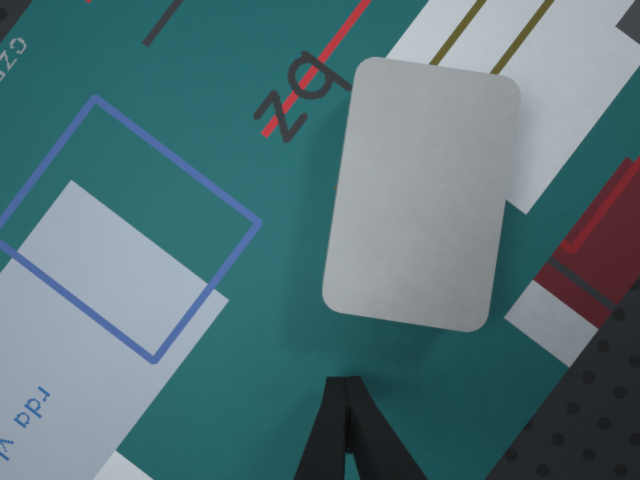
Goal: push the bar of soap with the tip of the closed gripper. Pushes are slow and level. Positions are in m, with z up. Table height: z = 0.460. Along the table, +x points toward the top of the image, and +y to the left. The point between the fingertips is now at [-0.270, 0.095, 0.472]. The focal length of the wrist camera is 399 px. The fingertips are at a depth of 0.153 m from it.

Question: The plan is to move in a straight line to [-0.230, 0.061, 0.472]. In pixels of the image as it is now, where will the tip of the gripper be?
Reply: [433, 290]

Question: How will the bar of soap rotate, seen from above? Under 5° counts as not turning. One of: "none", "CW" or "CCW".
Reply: CCW

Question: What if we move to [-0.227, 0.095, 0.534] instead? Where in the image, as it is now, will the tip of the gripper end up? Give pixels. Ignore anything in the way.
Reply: [358, 312]

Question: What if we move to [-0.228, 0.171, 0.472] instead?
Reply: [146, 286]

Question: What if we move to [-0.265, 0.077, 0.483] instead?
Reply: [395, 393]
